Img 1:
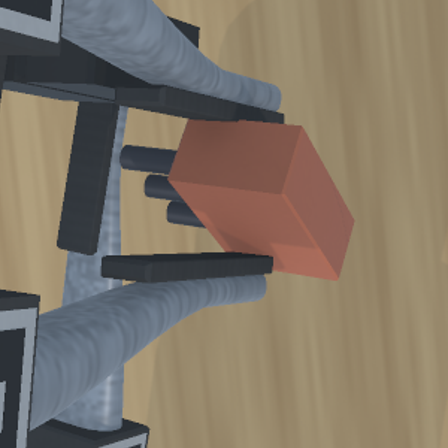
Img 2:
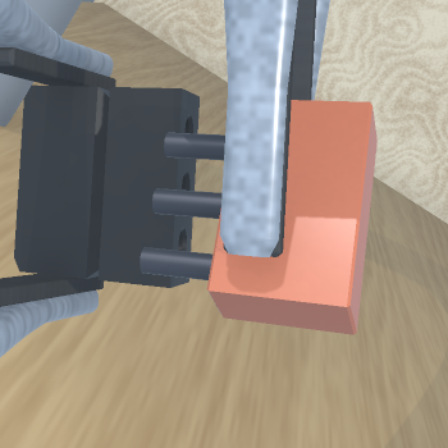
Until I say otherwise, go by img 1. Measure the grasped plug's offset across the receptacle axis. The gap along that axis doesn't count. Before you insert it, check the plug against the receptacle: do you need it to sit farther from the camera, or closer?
Closer
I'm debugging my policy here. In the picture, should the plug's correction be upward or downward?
Upward
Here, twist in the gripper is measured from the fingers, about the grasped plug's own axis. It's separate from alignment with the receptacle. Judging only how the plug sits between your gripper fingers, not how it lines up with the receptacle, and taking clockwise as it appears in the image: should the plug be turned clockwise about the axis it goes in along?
No
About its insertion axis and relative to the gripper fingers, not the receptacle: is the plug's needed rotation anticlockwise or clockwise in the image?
anticlockwise
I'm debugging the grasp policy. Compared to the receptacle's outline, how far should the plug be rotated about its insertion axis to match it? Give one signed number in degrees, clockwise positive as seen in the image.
-25.2°
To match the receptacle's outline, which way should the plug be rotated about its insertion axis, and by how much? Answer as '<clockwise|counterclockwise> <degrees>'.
counterclockwise 25.2
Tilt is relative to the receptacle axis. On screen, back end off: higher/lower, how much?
Lower, 2.5°
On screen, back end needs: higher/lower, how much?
Higher, 2.5°
